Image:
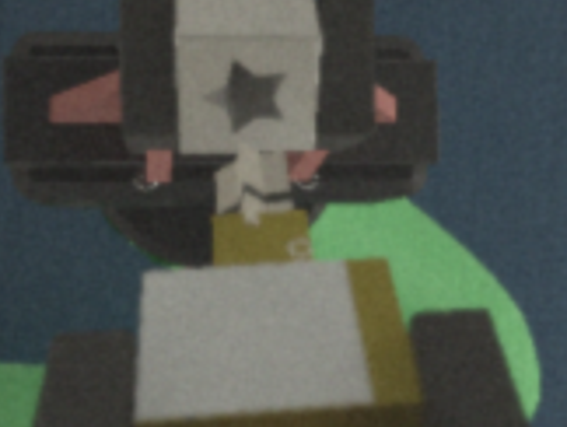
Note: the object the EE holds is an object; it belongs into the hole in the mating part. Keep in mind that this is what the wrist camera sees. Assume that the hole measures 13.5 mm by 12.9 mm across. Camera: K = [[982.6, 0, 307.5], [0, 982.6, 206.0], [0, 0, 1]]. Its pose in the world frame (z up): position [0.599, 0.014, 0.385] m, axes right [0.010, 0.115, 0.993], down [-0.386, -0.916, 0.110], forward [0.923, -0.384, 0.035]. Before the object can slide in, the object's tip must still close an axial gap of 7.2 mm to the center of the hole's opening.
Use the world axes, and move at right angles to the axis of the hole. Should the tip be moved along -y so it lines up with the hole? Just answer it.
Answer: No

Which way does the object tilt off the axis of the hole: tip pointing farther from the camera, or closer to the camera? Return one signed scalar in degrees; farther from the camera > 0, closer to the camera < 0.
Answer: 2

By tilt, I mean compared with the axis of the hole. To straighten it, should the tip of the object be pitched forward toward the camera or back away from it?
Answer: The tip should be pitched forward toward the camera.

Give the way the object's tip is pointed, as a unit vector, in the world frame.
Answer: [0.97, 0.21, -0.13]

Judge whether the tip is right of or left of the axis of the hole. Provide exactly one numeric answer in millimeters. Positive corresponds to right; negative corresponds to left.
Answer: 0.2

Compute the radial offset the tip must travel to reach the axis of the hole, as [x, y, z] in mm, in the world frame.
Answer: [-2.2, 7.9, -1.2]

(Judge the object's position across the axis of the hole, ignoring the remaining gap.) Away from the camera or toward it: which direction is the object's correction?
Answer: Toward the camera.

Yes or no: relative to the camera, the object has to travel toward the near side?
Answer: Yes

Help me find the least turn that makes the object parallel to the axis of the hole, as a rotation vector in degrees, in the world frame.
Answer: [0, -1, 2]
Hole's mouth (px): (247, 97)
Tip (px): (253, 169)
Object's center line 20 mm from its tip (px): (261, 252)
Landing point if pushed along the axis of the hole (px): (251, 142)
